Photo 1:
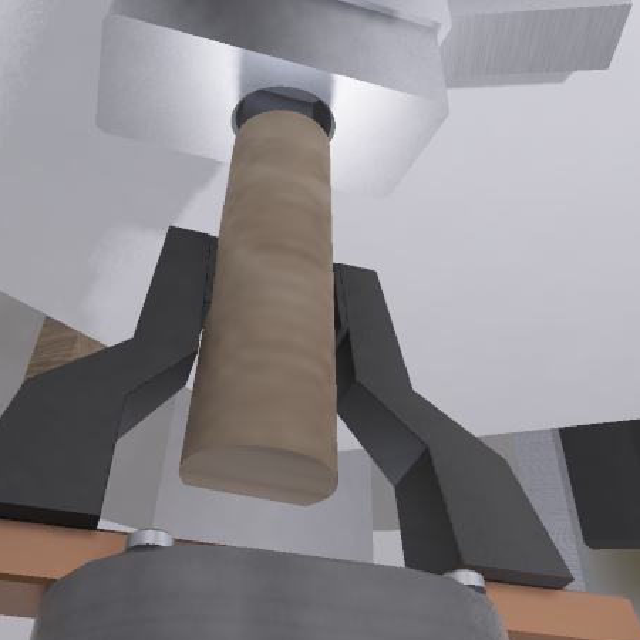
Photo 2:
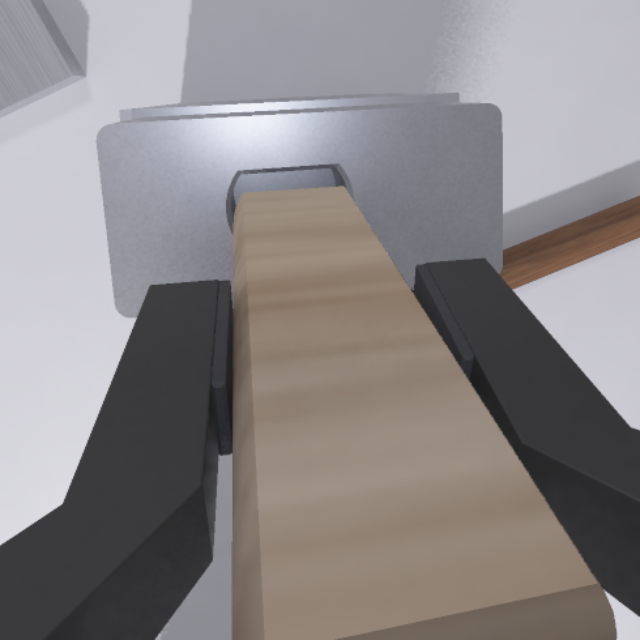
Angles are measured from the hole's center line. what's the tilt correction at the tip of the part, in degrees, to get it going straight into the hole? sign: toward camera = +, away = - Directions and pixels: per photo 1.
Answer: +8°
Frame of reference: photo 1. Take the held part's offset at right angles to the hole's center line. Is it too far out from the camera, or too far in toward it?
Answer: Too far in toward the camera, 1.2 mm.
